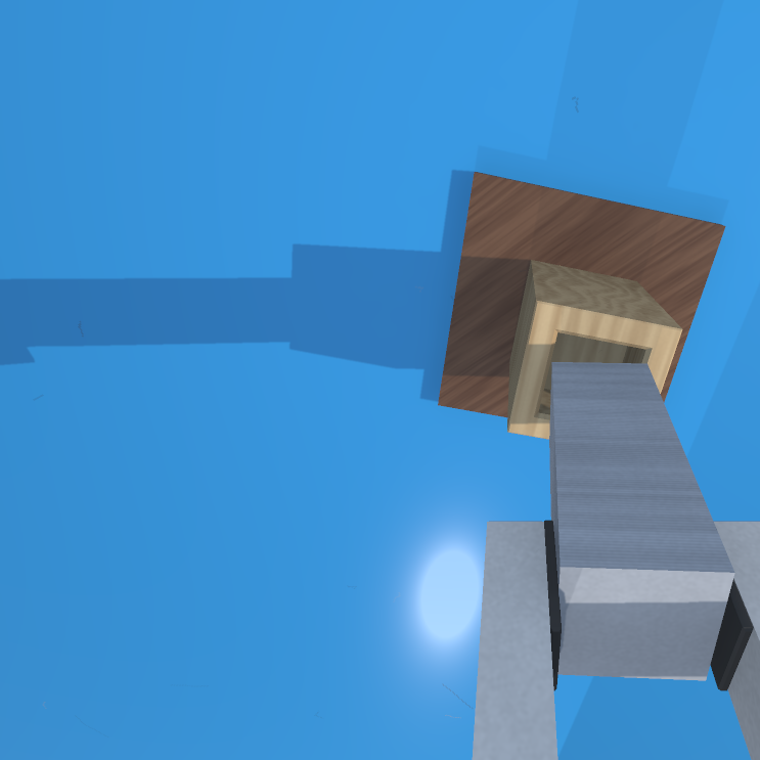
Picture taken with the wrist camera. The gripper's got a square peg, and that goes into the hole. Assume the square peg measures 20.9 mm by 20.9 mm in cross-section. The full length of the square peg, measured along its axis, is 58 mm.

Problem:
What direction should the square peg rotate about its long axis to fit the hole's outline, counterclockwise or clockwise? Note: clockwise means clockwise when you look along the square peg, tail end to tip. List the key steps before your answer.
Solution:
Across its tip, its midline runs from (550, 402) to (642, 404)
Matched to the hole, that would run from (551, 395) to (640, 412)
So it's rolled about 11° counterclockwise
Answer: Clockwise

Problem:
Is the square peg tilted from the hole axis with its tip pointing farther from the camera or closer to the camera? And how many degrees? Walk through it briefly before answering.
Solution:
If it were straight, the square peg would be seen about 27° from end-on
It's seen about 31° from end-on
Its tail end leans 31 - 27 = 4° farther from the camera, so its tip points closer to the camera
Answer: Closer, 4°

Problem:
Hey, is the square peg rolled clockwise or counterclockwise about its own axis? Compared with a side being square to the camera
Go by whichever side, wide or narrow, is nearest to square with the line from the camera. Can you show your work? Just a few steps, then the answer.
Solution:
Across its tip, its midline runs from (550, 402) to (642, 404)
Square to the camera, that would run from (551, 411) to (642, 395)
So it's rolled about 13° clockwise
Answer: Clockwise

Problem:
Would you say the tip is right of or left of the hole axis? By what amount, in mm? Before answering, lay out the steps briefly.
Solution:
Tip at (596, 403), hole at (591, 383)
Gap along the axis ≈ 9.6 mm
Pushed straight in, it lands at (590, 386)
Its miss has a component of 1.4 px left
Scale that way ≈ 4.09 px/mm
Offset = 1.4 / 4.09 = 0.3 mm
Answer: Left, 0.3 mm

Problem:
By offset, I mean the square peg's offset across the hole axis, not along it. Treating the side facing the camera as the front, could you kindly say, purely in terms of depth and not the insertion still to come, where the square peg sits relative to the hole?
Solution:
Behind it

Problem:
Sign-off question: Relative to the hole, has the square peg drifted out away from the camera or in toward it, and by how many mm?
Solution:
Out away from the camera, 0.8 mm

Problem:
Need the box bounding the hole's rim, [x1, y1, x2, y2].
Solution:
[538, 333, 647, 429]

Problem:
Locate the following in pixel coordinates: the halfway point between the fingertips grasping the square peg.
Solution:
(621, 551)

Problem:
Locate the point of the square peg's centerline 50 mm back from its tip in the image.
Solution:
(628, 578)

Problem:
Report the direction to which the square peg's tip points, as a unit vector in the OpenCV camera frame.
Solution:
[0.04, -0.46, 0.89]
